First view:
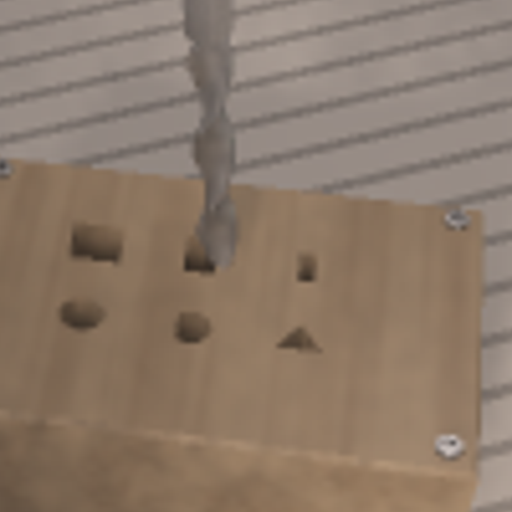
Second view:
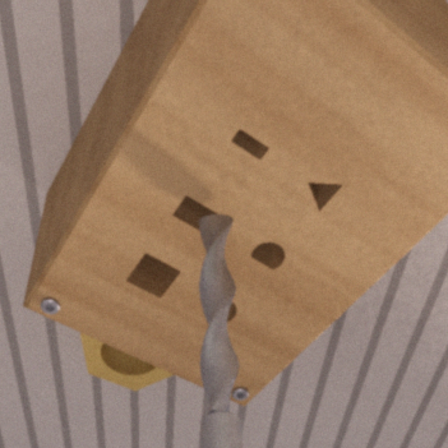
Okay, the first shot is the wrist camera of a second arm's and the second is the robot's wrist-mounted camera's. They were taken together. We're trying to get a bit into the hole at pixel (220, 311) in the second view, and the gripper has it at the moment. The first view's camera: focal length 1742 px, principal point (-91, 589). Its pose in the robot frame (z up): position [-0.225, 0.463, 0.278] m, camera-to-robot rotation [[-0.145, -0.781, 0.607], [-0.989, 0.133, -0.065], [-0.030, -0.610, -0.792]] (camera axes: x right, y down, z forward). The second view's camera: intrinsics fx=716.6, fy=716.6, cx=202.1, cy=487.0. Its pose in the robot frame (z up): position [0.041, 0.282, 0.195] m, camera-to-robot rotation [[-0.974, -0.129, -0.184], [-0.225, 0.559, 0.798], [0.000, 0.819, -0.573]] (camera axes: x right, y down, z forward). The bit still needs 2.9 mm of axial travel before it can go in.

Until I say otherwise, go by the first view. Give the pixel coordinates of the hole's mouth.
(81, 313)

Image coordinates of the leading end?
(217, 255)

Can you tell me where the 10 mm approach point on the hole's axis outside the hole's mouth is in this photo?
(84, 273)

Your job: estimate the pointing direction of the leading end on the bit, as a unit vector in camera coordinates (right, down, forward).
[0.17, 0.55, 0.82]

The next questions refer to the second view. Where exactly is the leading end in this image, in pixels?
(215, 220)

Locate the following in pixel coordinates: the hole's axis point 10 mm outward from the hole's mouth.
(221, 338)

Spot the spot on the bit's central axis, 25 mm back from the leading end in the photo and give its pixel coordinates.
(218, 308)

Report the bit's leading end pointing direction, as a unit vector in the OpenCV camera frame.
[-0.01, -0.90, 0.44]

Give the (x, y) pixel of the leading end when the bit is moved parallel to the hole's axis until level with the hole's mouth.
(215, 212)

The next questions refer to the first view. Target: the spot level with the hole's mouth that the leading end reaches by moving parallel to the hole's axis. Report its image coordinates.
(215, 267)

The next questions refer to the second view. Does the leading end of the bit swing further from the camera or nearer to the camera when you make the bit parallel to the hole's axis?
Further

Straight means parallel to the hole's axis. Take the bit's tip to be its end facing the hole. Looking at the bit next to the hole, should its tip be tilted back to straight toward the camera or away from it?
Its tip should be tilted back away from the camera.

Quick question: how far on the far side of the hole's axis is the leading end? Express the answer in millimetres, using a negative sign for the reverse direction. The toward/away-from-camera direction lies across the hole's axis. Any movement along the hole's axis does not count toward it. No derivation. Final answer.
-29

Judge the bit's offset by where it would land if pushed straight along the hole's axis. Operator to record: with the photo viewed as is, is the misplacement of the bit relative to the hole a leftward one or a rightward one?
Leftward

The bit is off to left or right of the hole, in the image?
Left
